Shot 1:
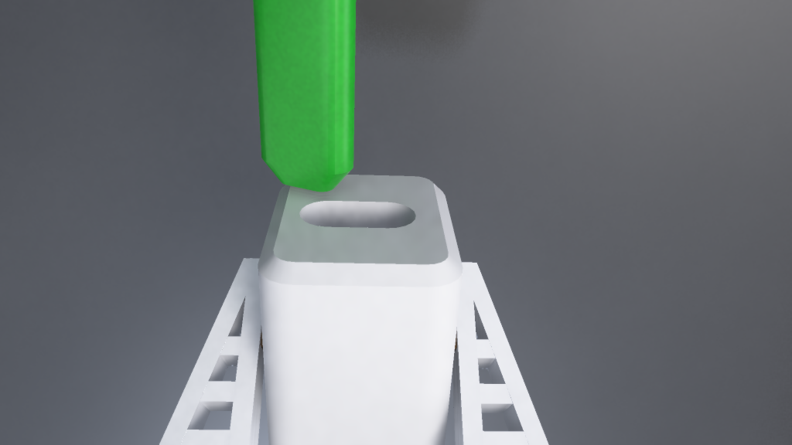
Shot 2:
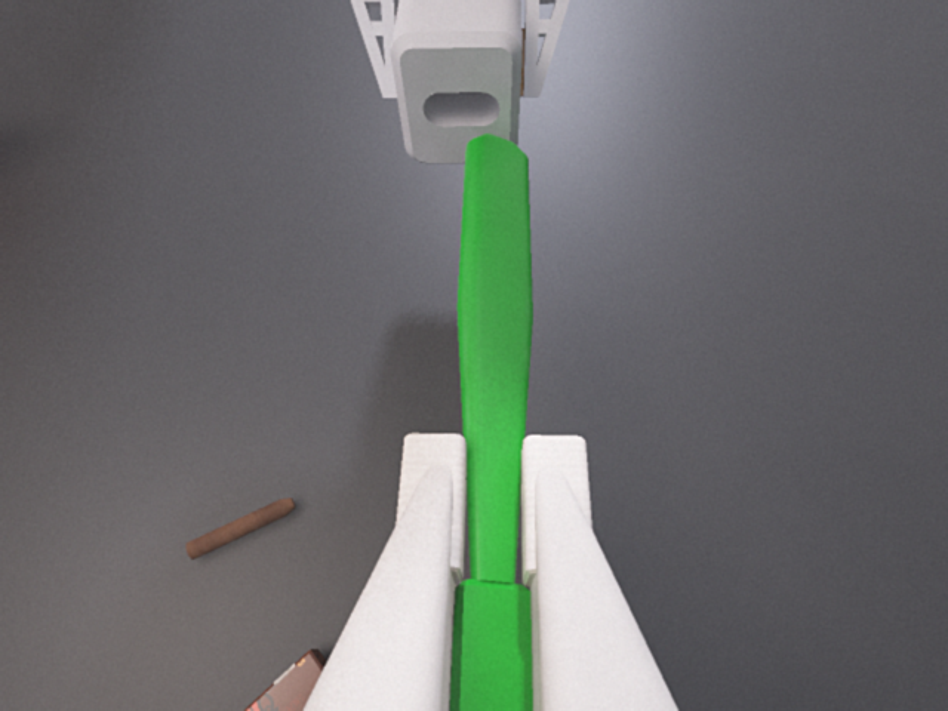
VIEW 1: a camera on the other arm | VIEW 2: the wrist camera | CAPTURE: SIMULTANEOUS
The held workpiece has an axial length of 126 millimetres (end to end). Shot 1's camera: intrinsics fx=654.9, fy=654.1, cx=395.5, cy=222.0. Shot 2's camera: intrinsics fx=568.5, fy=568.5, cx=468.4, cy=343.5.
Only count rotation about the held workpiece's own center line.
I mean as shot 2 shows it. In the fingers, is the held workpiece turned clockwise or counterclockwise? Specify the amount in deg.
Clockwise, 24°
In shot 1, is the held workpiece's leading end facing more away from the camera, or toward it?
Away
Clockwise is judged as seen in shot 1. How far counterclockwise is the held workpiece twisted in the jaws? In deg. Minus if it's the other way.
-24
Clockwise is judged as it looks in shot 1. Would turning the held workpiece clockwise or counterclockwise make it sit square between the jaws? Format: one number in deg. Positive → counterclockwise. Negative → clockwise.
24
